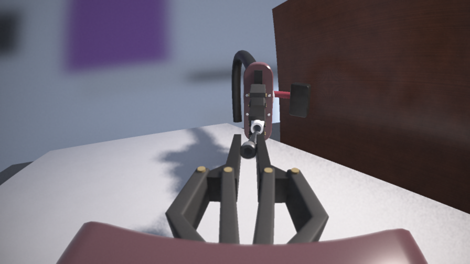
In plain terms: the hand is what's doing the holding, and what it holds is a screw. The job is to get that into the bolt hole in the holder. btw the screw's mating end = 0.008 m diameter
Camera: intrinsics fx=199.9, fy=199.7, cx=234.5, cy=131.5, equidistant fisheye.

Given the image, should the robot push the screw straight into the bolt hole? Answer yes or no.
No. Tilt the screw's tail end 5° right, pivoting on its tip. Then slide it straight in.
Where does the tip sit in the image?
(256, 134)
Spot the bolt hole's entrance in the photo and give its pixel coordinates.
(256, 128)
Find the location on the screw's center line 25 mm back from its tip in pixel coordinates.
(253, 141)
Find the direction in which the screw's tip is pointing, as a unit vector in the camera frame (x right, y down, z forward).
[0.22, -0.20, 0.96]
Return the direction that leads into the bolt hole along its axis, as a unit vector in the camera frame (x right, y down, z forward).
[0.13, -0.24, 0.96]
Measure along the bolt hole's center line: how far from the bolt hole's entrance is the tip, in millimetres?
Unclear from nearly end-on: about 13 to 37 mm. A side view would help.
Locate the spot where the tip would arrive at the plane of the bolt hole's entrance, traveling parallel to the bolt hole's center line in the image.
(257, 128)
